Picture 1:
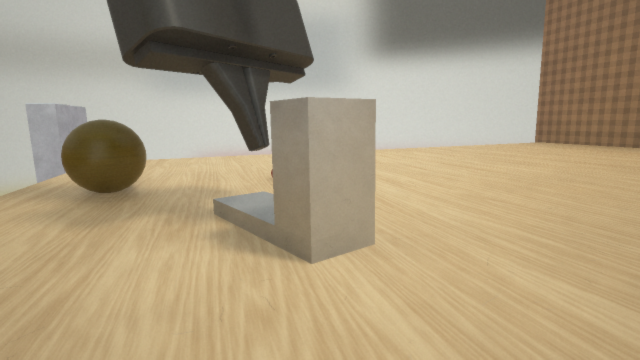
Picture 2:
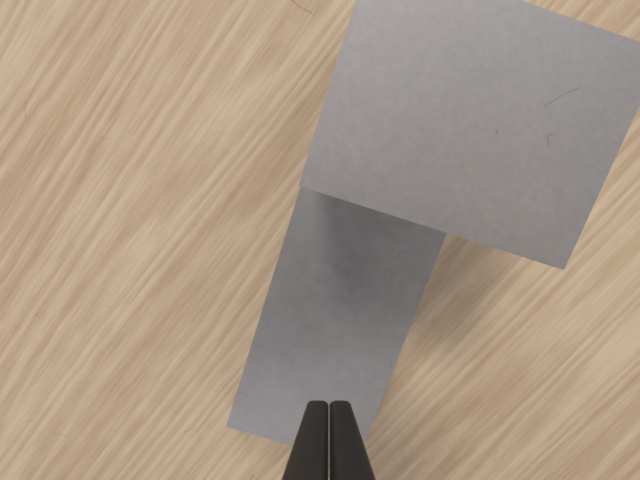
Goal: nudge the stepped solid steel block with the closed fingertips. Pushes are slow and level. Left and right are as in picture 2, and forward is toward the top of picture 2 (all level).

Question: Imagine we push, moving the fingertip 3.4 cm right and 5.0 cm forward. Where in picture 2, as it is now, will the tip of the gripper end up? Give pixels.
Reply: (514, 181)

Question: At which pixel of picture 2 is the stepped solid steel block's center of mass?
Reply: (394, 185)

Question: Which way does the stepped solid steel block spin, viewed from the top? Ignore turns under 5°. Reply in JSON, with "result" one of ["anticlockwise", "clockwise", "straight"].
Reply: {"result": "anticlockwise"}

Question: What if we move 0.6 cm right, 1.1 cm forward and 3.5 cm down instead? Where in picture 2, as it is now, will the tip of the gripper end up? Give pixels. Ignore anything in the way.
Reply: (352, 304)

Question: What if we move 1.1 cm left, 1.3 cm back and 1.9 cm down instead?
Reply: (285, 420)

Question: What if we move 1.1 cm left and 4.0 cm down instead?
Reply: (288, 334)

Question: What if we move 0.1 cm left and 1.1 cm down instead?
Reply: (323, 388)

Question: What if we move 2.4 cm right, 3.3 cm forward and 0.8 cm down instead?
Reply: (446, 255)
